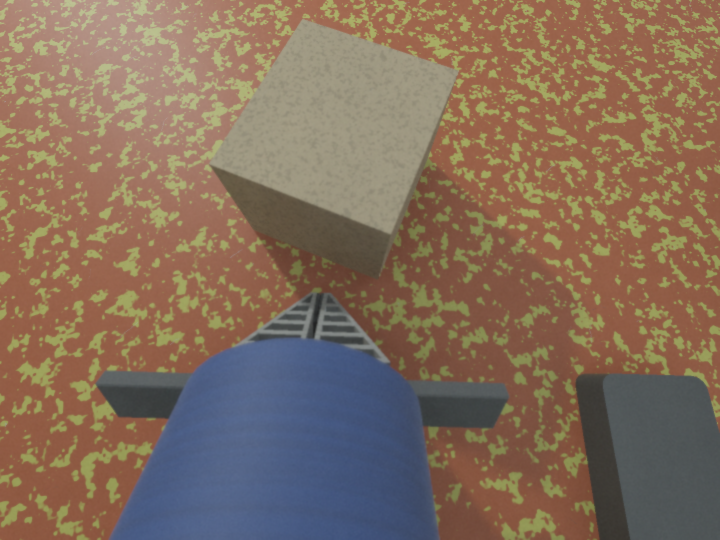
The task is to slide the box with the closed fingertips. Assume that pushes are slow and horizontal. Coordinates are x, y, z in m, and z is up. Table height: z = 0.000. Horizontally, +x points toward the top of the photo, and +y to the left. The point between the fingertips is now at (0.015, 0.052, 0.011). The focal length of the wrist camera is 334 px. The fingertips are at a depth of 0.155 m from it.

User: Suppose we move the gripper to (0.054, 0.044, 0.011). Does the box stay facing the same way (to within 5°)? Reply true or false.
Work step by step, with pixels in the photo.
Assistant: The push goes from (321, 306) to (338, 229).
In the photo, it goes mostly up.
The center of mass is at (343, 160). Projected to the push's height, it's at (344, 180).
The push's line passes through the center of mass.
Pushing up, through the center of mass, slides it with almost no turn.
Answer: true

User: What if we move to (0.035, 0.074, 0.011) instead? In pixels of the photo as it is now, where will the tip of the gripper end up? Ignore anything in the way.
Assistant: (276, 264)

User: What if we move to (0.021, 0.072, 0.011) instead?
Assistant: (279, 292)

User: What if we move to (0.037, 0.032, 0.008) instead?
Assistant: (362, 262)

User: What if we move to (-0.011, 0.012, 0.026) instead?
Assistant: (414, 362)
